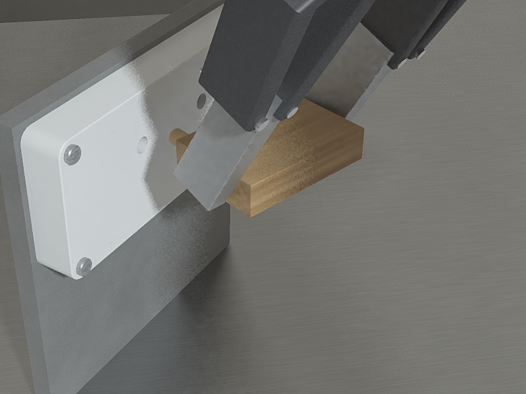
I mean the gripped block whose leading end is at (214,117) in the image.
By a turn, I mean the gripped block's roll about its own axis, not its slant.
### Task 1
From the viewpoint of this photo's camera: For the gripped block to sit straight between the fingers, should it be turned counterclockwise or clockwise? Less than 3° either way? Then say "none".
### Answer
clockwise

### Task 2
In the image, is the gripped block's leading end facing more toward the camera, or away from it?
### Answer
away

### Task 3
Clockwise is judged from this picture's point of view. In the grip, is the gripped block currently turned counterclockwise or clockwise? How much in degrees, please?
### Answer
9° counterclockwise
